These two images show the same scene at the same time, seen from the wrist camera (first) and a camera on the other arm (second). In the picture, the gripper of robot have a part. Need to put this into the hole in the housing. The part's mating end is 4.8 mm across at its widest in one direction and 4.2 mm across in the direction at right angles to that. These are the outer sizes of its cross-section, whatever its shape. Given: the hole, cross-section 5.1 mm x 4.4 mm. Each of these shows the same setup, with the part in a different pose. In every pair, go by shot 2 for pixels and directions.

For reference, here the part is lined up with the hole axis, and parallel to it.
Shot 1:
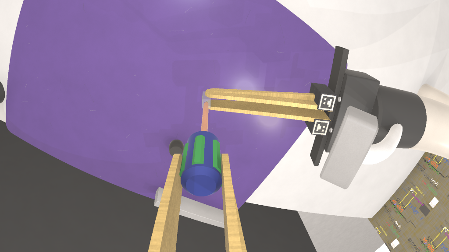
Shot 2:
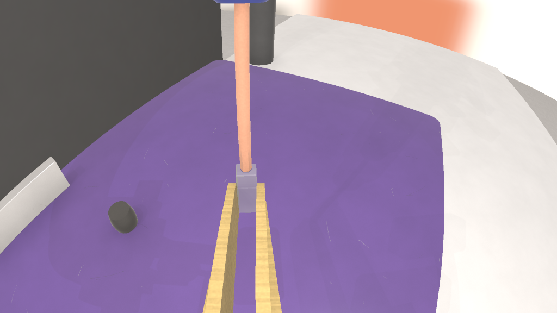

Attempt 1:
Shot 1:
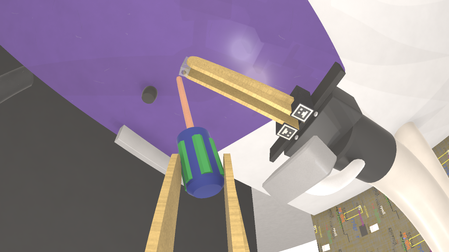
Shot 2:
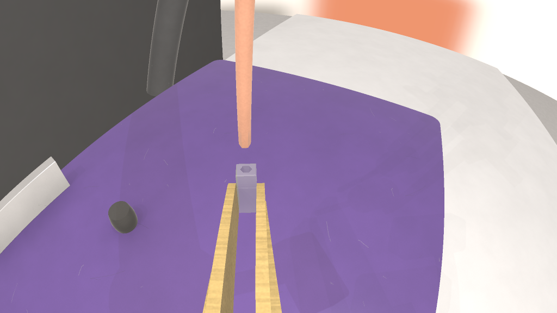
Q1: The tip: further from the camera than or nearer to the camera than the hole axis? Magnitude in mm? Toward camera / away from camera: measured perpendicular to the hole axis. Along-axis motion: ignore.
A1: Further, 1.8 mm
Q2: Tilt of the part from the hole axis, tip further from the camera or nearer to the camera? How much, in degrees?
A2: Further, 21 degrees
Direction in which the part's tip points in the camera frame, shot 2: [-0.10, 0.52, 0.85]
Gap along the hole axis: 11.6 mm

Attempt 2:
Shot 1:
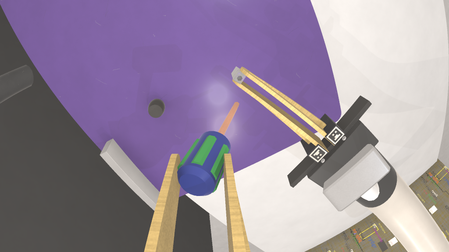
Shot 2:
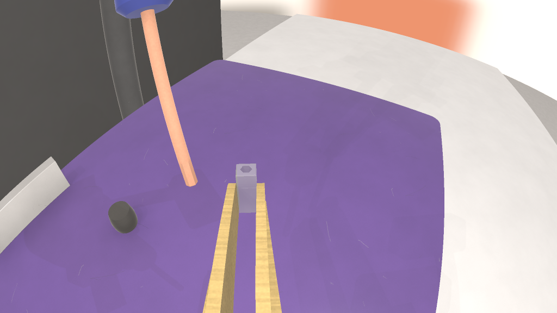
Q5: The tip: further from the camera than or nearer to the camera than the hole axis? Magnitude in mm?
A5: Nearer, 7.1 mm
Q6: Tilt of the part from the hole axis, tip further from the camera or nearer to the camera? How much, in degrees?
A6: Nearer, 16 degrees
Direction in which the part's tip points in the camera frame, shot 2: [0.16, 0.90, 0.41]
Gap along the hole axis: 2.2 mm

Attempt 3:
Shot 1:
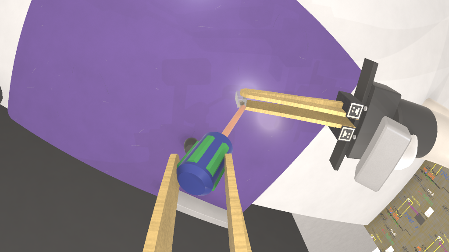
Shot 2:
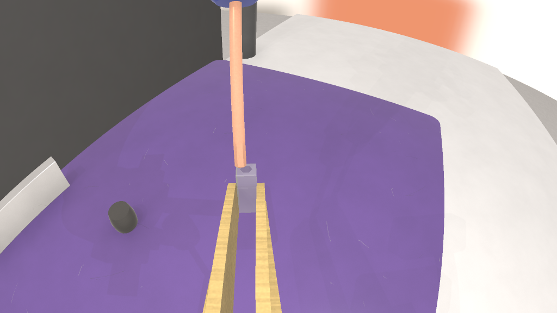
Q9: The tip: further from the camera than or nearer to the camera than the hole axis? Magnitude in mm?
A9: Nearer, 1.0 mm
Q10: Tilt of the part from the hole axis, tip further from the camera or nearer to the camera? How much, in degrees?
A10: Nearer, 21 degrees
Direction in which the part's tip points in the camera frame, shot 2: [0.01, 0.96, 0.29]
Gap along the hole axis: 2.5 mm

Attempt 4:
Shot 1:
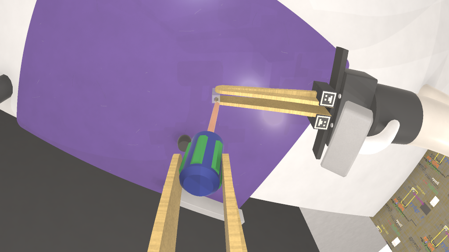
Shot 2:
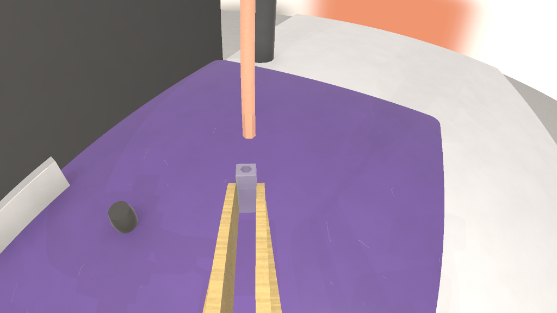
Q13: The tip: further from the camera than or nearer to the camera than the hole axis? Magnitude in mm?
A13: Nearer, 1.2 mm
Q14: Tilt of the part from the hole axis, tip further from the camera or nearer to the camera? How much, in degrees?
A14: Nearer, 5 degrees
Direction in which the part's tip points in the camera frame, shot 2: [-0.03, 0.84, 0.54]
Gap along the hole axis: 17.0 mm
